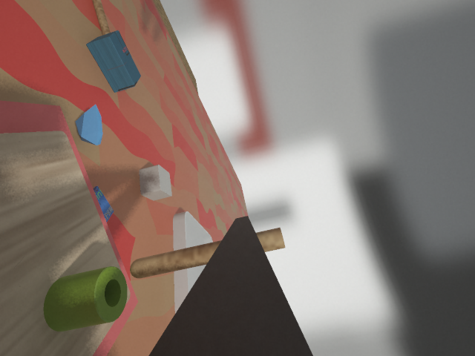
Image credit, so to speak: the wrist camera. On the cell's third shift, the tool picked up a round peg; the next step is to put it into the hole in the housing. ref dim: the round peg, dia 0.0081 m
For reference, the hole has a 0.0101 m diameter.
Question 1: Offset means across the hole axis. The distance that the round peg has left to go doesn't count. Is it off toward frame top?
Yes
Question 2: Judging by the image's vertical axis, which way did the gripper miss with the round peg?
Up
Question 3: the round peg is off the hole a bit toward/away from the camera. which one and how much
away, 5.6 mm
